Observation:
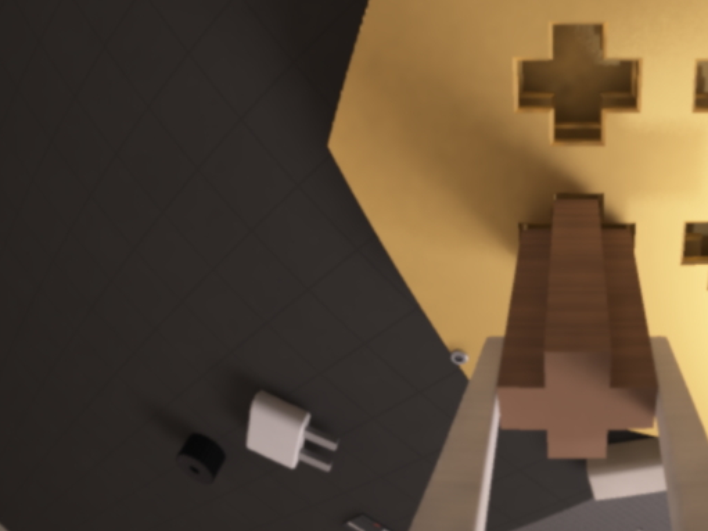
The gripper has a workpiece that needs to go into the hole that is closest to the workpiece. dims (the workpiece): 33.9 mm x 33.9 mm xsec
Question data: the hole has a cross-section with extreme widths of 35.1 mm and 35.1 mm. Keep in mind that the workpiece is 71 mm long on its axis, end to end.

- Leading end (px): [575, 247]

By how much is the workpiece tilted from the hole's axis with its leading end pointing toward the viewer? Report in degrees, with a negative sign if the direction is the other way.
0
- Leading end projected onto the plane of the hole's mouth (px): [575, 245]
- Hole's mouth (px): [577, 245]

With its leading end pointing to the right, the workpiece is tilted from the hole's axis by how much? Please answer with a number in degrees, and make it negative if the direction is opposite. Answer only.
0

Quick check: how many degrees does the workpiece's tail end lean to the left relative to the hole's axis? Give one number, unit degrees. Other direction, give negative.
0
